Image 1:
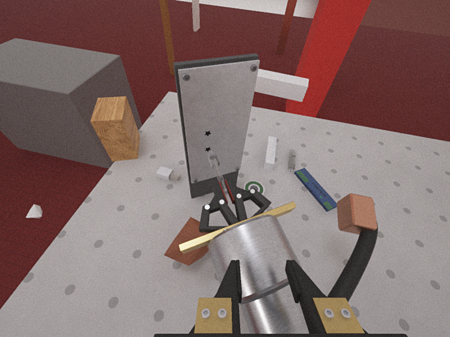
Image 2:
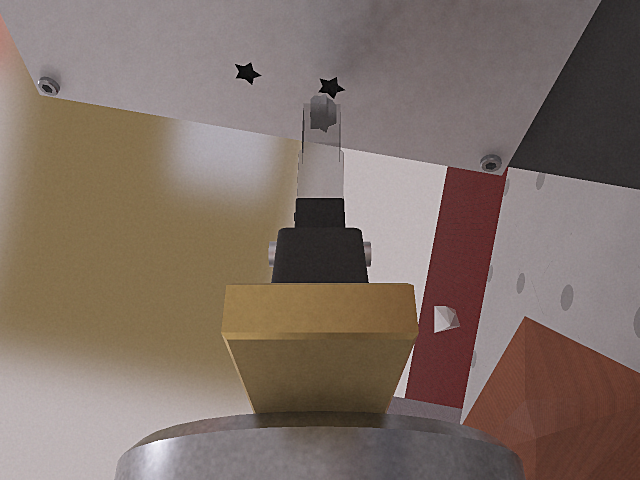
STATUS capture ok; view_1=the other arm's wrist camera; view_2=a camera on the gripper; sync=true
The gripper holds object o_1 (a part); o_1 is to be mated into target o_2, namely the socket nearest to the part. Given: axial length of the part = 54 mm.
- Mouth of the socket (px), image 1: (207, 149)
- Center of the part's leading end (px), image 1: (210, 152)
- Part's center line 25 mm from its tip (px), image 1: (217, 169)
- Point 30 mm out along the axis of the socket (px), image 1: (216, 167)
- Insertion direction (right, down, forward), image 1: [-0.37, -0.73, 0.57]
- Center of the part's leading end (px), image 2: (322, 99)
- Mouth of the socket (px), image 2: (330, 87)
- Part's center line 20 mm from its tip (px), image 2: (321, 154)
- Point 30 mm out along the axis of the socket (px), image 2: (313, 164)
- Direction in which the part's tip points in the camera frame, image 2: [0.02, -0.86, 0.52]
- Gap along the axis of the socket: 6.4 mm
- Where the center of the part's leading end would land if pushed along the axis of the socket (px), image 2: (326, 84)
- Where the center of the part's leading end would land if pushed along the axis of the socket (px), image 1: (208, 148)
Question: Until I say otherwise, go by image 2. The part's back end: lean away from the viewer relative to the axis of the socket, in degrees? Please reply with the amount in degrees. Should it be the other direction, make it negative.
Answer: +1
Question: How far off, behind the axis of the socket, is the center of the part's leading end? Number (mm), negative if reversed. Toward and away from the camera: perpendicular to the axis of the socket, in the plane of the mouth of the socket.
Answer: -0.6
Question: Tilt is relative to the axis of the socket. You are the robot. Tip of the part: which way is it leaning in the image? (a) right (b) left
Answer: b
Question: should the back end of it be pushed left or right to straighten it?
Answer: left
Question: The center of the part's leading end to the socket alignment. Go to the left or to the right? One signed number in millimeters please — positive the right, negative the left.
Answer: +1.5
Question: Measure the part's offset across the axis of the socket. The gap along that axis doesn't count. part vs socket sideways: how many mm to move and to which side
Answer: 1.5 mm, right
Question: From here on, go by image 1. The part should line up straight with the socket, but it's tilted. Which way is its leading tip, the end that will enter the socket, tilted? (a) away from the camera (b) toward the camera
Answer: b
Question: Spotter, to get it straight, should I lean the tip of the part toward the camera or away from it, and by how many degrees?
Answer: Away from the camera, 8°
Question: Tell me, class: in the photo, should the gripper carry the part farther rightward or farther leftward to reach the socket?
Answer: It should carry it farther leftward.
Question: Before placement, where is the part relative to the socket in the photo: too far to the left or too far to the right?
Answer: It's too far to the right.
